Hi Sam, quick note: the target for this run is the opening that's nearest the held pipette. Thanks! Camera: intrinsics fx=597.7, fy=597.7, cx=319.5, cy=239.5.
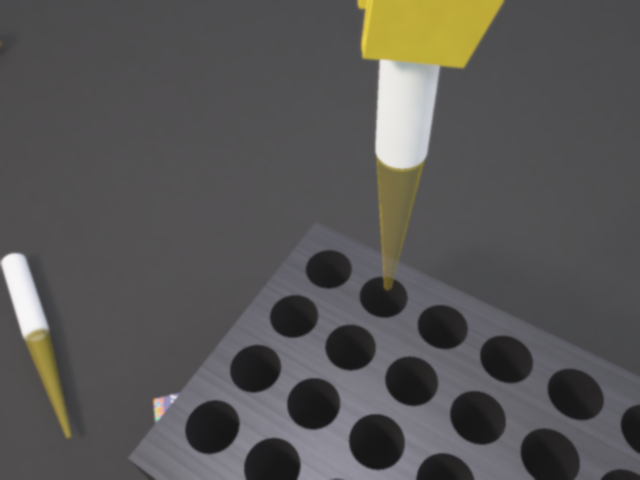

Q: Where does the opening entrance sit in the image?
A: [383, 296]
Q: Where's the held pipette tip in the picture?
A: [387, 286]
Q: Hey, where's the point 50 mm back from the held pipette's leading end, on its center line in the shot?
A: [402, 139]
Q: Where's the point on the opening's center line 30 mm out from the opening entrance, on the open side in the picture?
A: [389, 227]
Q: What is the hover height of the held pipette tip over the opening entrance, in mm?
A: 9.5 mm
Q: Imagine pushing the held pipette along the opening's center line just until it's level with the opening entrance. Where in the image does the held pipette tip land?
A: [385, 306]
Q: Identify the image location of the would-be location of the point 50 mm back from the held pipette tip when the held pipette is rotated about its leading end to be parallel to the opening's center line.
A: [402, 139]
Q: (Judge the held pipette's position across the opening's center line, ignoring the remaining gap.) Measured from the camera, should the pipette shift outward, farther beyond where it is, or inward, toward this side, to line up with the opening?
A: Outward
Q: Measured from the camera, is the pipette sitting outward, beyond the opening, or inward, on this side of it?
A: Inward
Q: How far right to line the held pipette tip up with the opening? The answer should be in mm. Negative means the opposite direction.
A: -0.8
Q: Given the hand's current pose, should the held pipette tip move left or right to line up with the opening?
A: Left
